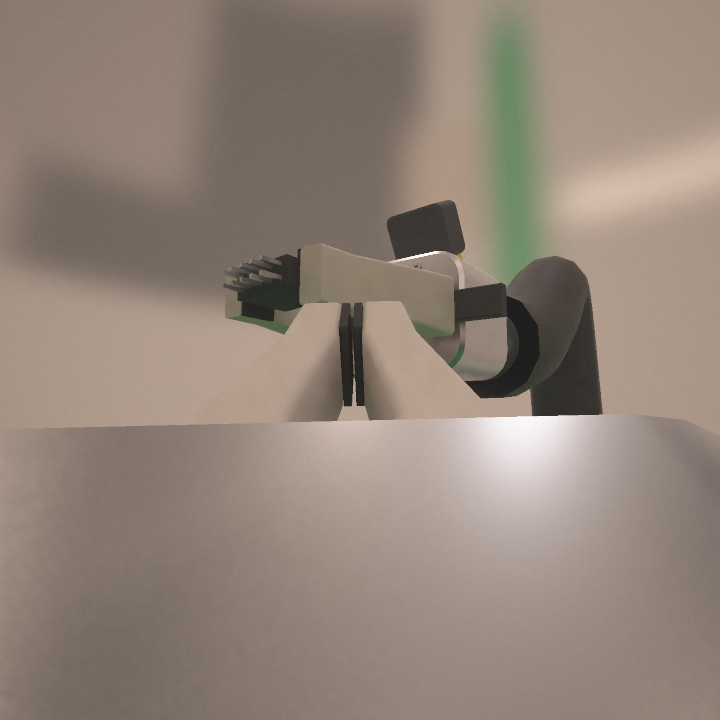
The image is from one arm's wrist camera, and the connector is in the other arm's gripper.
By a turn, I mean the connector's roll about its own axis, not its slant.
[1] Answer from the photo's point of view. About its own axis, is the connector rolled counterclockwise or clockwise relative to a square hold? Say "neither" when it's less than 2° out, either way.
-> Counterclockwise

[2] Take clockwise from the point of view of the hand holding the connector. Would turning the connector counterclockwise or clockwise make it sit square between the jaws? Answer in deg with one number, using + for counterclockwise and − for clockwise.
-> 4

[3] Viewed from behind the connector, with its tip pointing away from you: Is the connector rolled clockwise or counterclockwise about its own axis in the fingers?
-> Clockwise

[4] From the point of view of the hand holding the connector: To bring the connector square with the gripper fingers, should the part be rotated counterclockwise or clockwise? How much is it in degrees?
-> 4° counterclockwise
